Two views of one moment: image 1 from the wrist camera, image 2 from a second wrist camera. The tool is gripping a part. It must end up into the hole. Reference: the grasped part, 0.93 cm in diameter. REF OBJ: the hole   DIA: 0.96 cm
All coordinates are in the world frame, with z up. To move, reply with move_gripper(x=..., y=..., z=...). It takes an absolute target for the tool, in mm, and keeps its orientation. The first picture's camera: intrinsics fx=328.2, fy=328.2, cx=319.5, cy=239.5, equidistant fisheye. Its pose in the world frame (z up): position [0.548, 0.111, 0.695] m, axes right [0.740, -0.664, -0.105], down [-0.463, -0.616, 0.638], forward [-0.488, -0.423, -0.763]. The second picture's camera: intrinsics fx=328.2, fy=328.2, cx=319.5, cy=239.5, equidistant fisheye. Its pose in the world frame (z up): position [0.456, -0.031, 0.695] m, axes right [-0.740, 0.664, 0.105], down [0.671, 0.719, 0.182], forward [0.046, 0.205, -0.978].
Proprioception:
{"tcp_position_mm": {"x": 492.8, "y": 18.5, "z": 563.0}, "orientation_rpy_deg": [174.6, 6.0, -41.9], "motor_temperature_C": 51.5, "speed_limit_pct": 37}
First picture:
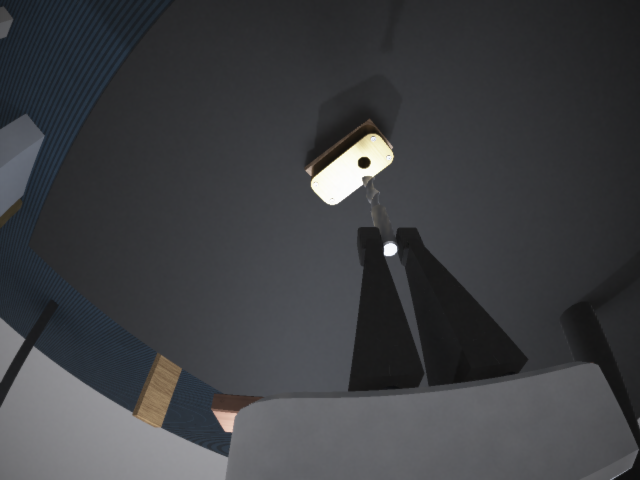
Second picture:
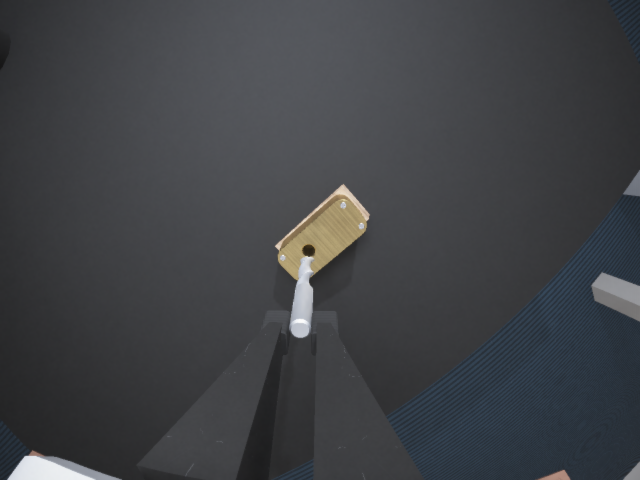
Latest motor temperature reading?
51.5 C
